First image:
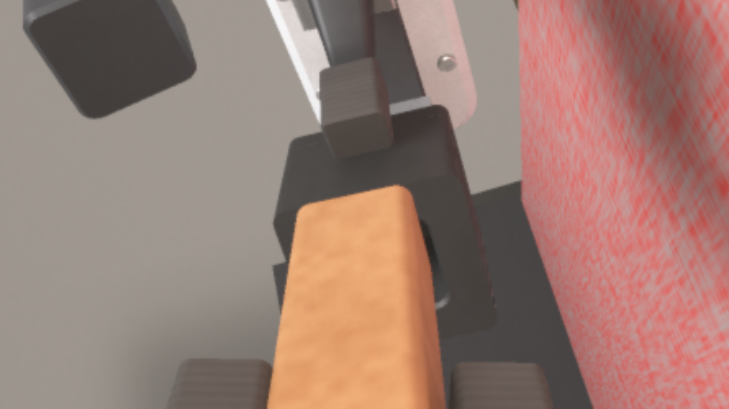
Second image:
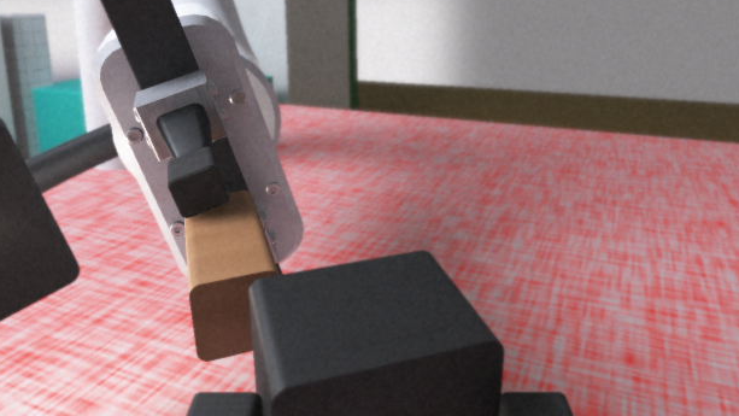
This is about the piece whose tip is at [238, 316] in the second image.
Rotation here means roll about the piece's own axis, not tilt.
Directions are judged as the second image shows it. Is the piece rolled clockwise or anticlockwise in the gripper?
clockwise

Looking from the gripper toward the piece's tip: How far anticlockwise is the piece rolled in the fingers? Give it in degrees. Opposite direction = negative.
15

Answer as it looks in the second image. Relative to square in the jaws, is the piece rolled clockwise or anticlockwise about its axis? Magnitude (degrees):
clockwise, 15°

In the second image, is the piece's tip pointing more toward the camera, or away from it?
toward

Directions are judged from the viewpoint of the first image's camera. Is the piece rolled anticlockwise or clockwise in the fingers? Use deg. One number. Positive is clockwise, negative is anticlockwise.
-15
